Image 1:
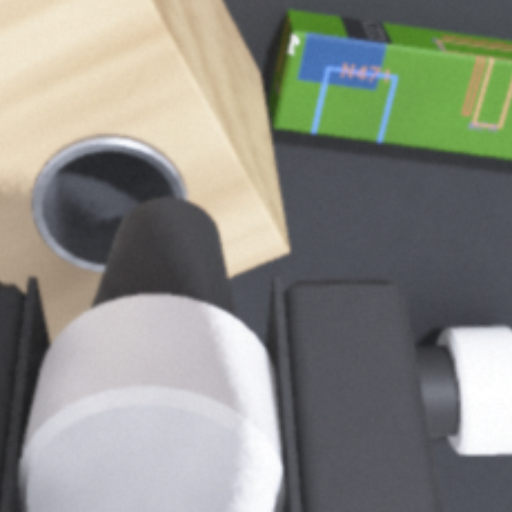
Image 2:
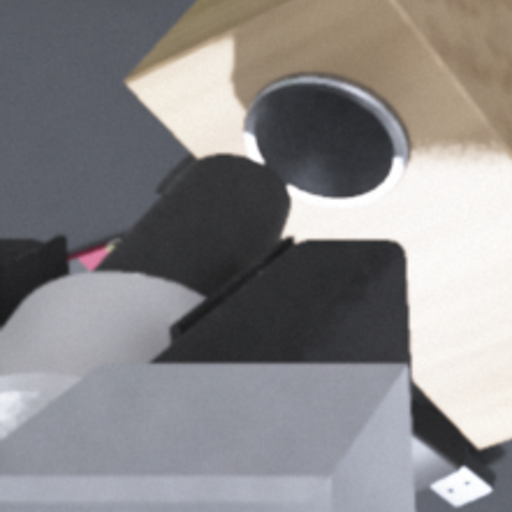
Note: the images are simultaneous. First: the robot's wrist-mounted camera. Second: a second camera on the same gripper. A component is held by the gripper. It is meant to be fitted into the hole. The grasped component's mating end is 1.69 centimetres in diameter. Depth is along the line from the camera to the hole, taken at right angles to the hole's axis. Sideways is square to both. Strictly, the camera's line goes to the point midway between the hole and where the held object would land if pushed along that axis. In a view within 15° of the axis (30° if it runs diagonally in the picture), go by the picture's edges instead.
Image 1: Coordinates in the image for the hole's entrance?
(109, 209)
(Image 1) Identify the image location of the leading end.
(168, 242)
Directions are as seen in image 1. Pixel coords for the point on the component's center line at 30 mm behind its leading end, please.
(155, 432)
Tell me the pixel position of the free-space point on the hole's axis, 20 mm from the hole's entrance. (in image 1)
(97, 311)
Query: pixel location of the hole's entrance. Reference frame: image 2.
(324, 146)
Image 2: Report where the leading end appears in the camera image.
(236, 195)
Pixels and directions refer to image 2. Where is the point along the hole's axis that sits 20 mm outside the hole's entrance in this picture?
(262, 258)
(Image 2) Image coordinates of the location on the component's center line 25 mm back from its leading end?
(139, 359)
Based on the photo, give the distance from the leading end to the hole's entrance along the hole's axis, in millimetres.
8 mm
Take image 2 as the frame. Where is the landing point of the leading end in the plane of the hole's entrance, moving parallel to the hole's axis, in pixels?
(264, 152)
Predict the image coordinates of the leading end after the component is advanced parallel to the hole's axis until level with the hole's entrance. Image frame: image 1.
(169, 203)
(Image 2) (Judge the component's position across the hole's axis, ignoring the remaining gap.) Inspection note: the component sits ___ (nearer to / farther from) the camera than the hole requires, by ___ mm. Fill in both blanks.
Farther from, 5 mm
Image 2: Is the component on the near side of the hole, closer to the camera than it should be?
No
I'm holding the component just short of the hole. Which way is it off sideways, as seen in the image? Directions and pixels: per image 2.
Left.
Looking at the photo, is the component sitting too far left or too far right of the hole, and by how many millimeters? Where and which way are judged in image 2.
Too far left, 6 mm
